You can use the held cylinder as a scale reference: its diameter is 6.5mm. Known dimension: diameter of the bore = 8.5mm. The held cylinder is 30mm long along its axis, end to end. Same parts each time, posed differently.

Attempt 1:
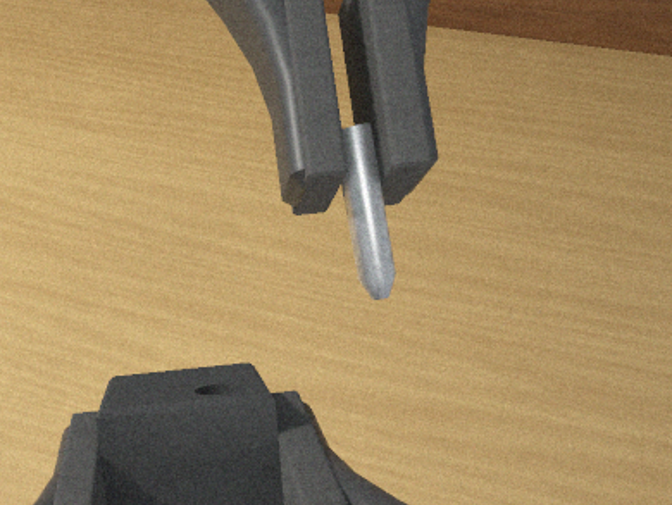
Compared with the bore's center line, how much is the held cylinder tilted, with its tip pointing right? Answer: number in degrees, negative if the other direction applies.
6

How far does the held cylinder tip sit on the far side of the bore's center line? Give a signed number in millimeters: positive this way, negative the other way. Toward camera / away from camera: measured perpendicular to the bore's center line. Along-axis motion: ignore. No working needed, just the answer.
6.2

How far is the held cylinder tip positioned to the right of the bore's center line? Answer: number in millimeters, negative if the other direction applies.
29.9
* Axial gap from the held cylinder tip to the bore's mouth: 13.1 mm

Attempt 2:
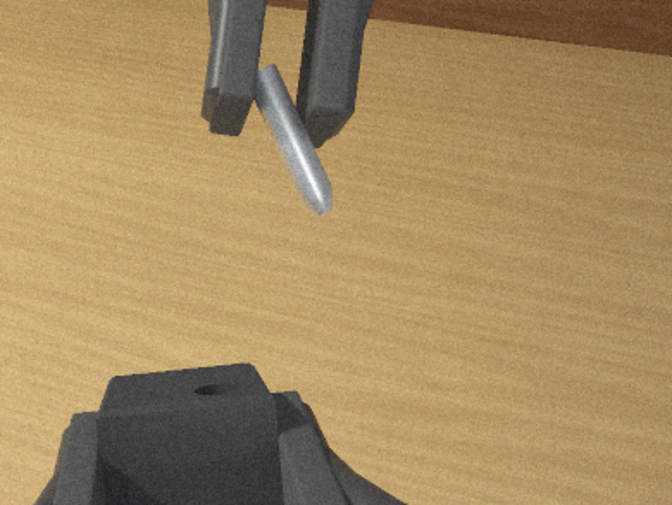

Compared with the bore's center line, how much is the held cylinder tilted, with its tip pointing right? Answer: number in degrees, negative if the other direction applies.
20

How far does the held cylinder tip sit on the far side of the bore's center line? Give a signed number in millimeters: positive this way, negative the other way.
22.1

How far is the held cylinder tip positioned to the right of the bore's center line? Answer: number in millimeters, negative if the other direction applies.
22.6

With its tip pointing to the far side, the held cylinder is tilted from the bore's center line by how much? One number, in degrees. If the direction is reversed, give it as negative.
-3
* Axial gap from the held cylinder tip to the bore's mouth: 28.9 mm

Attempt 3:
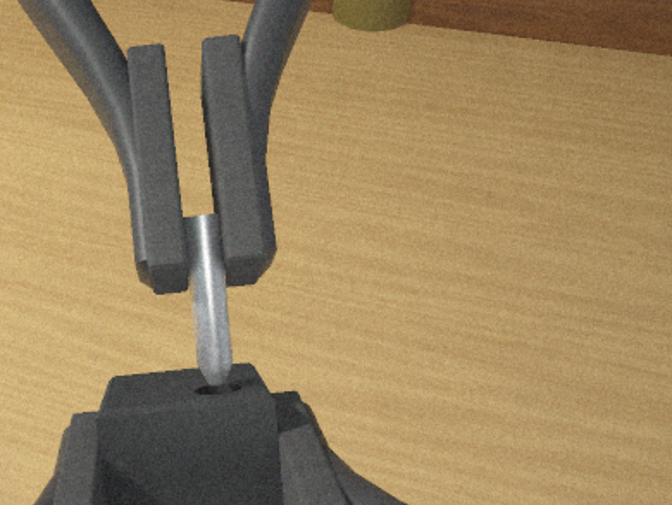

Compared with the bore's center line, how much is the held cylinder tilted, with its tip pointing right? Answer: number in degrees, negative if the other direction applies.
0

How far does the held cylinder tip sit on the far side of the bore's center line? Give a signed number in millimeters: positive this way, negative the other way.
0.0

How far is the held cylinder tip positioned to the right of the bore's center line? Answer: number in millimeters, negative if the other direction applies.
0.0

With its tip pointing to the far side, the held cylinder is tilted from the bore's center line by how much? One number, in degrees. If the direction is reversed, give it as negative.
0
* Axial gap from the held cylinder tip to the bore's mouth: 1.1 mm
